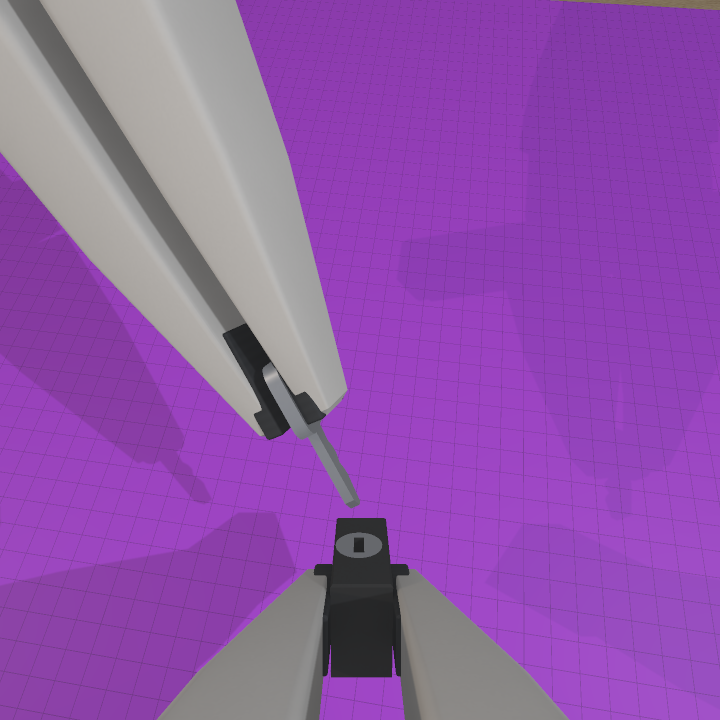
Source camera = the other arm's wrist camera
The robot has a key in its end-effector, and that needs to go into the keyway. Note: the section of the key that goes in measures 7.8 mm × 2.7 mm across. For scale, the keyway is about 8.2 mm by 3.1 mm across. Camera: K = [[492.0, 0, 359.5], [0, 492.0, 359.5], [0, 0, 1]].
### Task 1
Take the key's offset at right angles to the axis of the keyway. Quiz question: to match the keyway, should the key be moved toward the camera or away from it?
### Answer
Away from it

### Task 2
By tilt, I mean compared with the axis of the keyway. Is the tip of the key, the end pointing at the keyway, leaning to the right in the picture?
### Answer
Yes

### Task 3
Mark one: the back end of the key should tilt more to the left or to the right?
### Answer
right

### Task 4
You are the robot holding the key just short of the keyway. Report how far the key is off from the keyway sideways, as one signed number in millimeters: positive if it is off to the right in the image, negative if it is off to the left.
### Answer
-0.9 mm

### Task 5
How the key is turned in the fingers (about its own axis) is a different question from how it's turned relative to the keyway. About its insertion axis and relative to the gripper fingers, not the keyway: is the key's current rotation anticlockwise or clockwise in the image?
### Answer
anticlockwise

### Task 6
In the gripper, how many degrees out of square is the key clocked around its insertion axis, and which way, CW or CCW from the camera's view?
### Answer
20° CCW

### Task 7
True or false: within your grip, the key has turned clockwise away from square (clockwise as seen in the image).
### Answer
False
